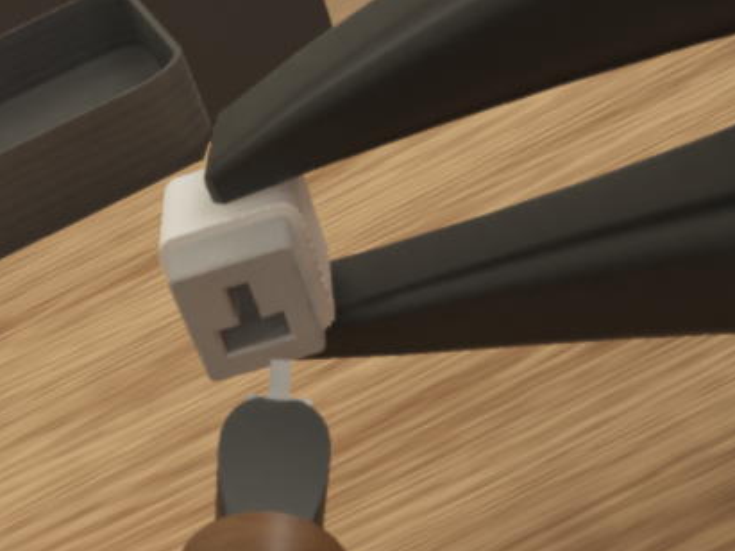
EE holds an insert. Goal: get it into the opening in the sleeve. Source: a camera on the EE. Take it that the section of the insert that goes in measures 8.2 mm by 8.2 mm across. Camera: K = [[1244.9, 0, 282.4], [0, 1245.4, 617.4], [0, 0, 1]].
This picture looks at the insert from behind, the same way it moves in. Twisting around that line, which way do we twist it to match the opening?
Counterclockwise.
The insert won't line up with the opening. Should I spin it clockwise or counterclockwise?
Spin it 22° counterclockwise.
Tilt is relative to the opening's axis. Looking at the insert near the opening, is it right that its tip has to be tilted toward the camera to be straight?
Yes
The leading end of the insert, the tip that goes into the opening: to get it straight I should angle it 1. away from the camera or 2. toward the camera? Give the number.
2
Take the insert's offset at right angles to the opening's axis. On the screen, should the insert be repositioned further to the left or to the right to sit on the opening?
It should be repositioned further to the left.
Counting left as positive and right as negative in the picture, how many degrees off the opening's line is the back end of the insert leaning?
3°
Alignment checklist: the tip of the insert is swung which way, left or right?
right
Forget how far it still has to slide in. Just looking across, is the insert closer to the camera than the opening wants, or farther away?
farther away
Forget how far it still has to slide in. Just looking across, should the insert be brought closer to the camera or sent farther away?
closer
